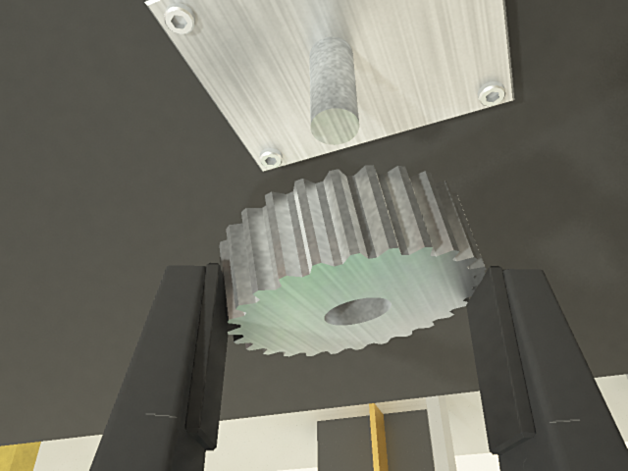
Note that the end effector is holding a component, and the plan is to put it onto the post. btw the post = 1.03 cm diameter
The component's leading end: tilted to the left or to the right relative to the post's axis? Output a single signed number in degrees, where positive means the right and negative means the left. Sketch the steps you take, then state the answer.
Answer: Leading end at (340, 240)
10 mm back along its center line: (353, 295)
If it were straight, that would be at (343, 293)
The difference has a component of 10.4 px to the right
At about 6.38 px/mm, that's 10.4 / 6.38 = 1.6 mm
Its rear end leans asin(1.6 / 10) = 9° that way, so its leading end points to the left
Final answer: -9

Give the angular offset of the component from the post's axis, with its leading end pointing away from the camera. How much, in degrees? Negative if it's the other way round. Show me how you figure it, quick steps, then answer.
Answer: If it were straight, the component would be seen about 55° from end-on
It's seen about 62° from end-on
Its rear end leans 62 - 55 = 7° further from the camera, so its leading end points nearer to the camera
Final answer: -7

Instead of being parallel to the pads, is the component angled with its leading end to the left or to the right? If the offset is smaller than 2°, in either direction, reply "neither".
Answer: Left

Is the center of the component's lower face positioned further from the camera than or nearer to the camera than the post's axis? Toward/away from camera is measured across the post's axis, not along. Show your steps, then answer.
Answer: Leading end at (340, 240), post at (334, 127)
Gap along the axis ≈ 32.0 mm
Pushed straight on, it lands at (334, 111)
Its miss has a component of 16.2 px nearer to the camera
Scale that way ≈ 3.68 px/mm
Offset = 16.2 / 3.68 = 4.4 mm
Final answer: Nearer
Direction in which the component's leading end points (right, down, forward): [-0.18, -0.86, 0.49]
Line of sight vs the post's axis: 43°
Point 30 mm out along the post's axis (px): (340, 245)
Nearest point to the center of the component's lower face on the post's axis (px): (341, 255)
